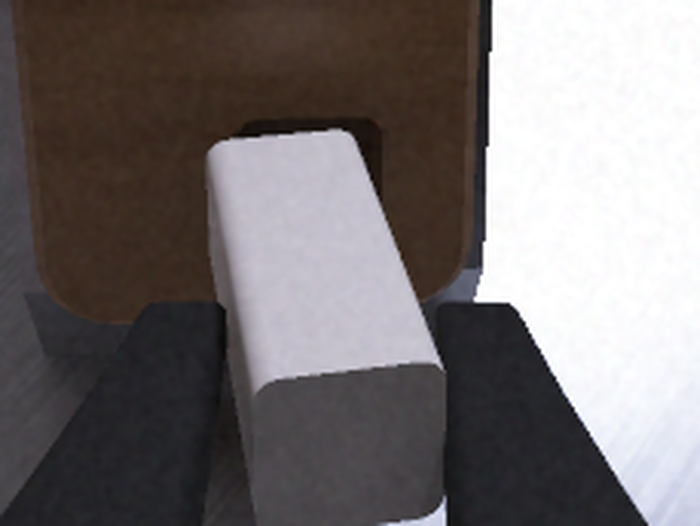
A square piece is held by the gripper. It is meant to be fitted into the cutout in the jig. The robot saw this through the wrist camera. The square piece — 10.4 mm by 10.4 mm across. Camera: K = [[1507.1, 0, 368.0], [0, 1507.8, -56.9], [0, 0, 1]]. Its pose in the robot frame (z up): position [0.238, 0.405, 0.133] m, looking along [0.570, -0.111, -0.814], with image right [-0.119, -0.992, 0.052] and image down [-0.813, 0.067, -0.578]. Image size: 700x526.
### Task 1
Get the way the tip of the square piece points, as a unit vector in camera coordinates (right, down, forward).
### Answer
[-0.19, -0.35, 0.92]
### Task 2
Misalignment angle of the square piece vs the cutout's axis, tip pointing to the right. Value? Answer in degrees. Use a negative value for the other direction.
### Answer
-5.6
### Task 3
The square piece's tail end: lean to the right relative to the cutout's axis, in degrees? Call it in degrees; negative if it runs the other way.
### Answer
5.6
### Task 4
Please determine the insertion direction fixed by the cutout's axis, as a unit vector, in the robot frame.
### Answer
[0.83, -0.03, -0.55]
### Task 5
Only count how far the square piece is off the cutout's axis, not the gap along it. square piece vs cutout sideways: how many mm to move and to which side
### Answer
2.0 mm, right
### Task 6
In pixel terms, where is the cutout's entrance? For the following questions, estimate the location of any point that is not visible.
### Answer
(310, 187)
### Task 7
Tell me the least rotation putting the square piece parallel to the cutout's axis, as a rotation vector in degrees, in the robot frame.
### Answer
[-3, 0, -5]
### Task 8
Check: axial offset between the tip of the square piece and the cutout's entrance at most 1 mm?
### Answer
No
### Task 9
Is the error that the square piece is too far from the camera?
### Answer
No
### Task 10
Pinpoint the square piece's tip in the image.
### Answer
(283, 201)
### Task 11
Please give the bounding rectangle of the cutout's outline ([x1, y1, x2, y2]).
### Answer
[234, 119, 383, 254]
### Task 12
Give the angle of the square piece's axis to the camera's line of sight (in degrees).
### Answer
31.4°
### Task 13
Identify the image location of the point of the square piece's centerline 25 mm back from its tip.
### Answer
(347, 438)
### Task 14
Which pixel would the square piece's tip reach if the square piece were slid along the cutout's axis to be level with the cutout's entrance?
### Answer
(279, 158)
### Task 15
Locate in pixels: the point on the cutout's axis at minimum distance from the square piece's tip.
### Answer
(315, 232)
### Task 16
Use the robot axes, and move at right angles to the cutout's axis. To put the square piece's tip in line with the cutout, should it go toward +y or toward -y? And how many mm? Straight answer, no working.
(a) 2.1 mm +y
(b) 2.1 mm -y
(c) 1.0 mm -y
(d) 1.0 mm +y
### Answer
b
